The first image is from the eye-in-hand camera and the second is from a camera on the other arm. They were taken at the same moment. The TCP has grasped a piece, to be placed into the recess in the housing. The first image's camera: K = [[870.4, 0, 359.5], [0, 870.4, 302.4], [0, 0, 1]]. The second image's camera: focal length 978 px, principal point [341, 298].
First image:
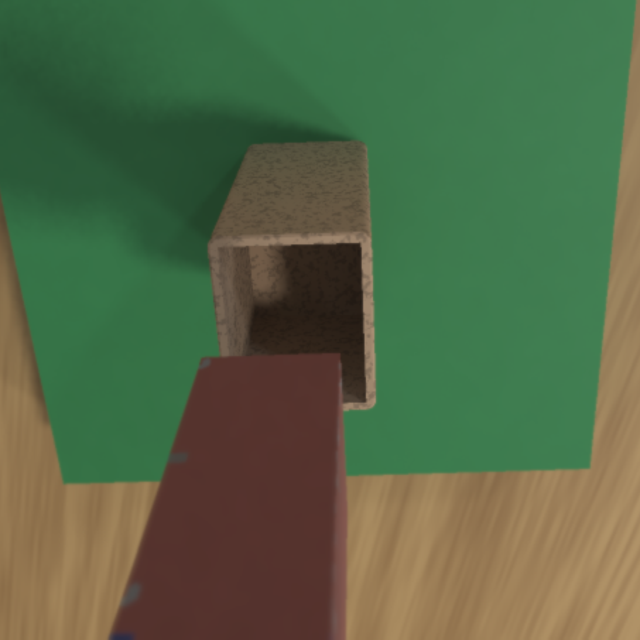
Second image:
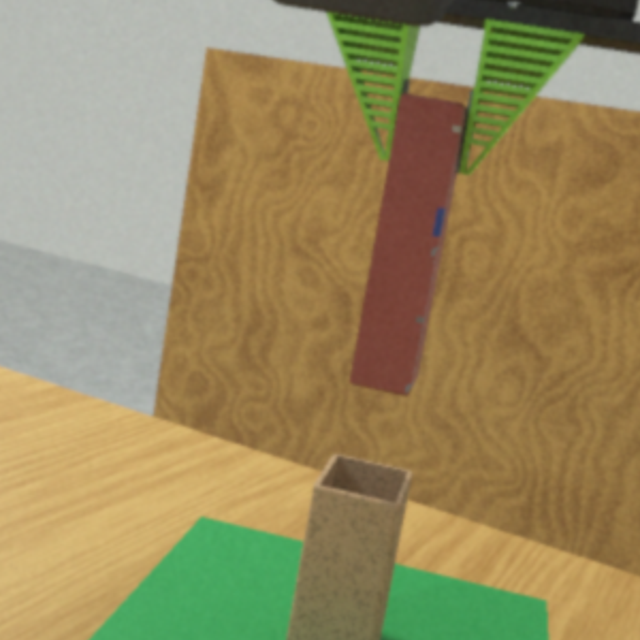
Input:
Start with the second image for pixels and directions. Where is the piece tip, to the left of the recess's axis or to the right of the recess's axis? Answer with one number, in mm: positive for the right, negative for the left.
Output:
0.4

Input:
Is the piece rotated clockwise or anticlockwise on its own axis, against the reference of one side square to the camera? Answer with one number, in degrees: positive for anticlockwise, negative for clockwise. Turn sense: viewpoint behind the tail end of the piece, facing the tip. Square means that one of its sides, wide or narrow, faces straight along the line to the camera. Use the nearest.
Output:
-6
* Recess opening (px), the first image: [295, 328]
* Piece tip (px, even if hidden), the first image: [278, 431]
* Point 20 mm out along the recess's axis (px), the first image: [287, 387]
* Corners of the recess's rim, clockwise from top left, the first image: [217, 247], [361, 242], [366, 402], [234, 406]
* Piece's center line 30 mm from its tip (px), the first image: [256, 586]
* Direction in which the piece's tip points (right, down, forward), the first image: [-0.01, -0.42, 0.91]
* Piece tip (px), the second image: [384, 381]
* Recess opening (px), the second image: [365, 478]
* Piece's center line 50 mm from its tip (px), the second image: [413, 223]
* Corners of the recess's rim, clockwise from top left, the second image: [338, 455], [407, 471], [395, 503], [319, 485]
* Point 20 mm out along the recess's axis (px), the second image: [376, 418]
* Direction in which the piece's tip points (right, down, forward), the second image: [-0.17, 0.97, 0.17]
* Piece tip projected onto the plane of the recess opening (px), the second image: [366, 478]
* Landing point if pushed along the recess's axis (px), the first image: [293, 328]
